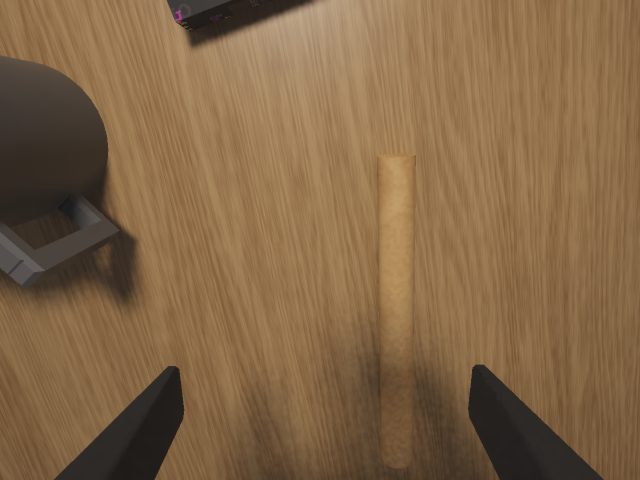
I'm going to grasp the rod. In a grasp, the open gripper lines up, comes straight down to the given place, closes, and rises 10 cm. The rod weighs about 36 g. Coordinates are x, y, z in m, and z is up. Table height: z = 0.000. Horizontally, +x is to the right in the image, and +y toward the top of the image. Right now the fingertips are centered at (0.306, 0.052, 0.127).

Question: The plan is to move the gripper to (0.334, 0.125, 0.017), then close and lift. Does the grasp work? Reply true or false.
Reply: false

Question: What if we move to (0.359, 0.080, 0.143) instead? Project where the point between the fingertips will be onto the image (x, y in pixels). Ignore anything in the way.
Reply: (558, 329)
